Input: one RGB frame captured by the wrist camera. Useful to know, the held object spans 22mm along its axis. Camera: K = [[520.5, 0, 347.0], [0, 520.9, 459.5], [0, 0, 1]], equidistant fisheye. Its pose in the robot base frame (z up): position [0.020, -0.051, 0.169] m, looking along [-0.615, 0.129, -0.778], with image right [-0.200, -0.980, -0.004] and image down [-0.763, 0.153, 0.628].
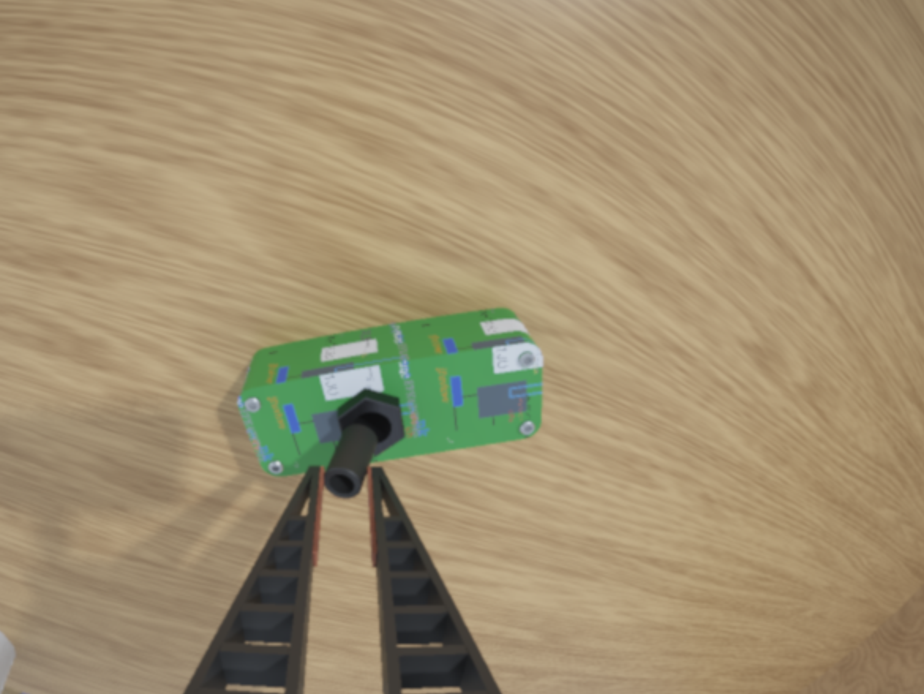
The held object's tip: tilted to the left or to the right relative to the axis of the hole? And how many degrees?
Right, 14°
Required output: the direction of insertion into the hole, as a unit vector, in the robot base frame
[0.00, 0.00, -1.00]
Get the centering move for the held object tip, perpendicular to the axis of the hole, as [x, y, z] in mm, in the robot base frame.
[0.8, -4.2, 0.0]
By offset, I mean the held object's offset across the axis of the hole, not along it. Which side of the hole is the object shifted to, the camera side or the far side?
The far side, 1.4 mm.
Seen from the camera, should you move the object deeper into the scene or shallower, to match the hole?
Shallower
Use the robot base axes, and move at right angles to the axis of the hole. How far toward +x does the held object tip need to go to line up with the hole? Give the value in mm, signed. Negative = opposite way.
0.8
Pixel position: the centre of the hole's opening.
(371, 428)
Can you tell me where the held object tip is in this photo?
(359, 439)
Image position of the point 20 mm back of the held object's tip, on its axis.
(343, 480)
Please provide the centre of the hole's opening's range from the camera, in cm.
16.5 cm
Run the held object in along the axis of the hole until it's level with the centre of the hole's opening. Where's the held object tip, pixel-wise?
(359, 432)
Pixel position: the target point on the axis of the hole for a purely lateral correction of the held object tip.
(372, 435)
